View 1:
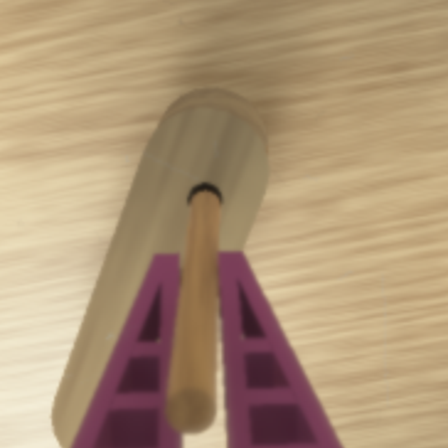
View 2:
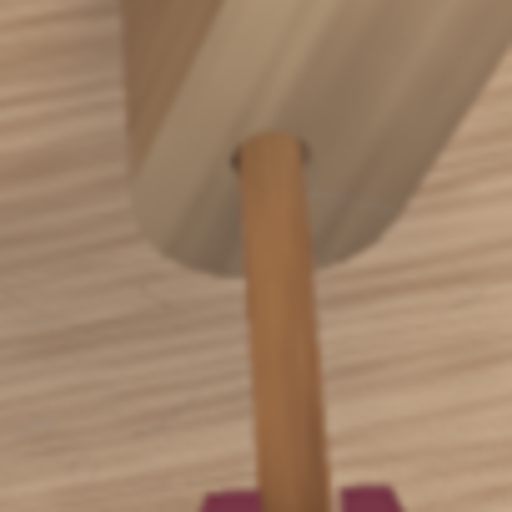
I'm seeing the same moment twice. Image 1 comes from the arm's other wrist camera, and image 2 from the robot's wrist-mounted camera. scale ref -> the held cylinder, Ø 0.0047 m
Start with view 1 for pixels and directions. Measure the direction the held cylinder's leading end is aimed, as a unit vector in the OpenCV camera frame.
[0.02, -0.24, 0.97]
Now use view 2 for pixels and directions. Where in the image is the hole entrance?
[270, 159]
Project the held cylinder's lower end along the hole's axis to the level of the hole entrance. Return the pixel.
[270, 150]
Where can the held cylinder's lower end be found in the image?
[270, 153]
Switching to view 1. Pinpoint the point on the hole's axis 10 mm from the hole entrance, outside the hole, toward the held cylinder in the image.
[201, 215]
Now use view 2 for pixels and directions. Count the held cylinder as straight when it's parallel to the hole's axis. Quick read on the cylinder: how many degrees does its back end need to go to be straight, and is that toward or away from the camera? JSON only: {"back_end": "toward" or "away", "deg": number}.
{"back_end": "away", "deg": 2}
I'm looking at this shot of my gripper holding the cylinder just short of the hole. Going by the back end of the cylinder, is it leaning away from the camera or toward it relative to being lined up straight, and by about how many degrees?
Toward the camera, 2°
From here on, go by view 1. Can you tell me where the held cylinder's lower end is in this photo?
[205, 205]
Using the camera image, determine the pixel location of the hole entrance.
[205, 199]
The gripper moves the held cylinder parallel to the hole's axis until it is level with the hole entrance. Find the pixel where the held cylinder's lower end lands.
[205, 205]
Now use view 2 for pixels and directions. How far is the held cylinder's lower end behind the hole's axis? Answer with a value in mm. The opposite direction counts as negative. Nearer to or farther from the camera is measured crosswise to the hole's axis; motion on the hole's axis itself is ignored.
-1
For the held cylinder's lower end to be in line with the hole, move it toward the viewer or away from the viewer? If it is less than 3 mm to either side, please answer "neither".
neither
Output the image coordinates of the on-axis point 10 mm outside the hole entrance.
[282, 274]
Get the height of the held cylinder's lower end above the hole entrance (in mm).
0 mm
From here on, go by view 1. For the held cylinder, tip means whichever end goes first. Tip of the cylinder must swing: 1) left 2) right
2
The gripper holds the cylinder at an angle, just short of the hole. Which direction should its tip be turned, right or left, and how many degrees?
Right, 2 degrees
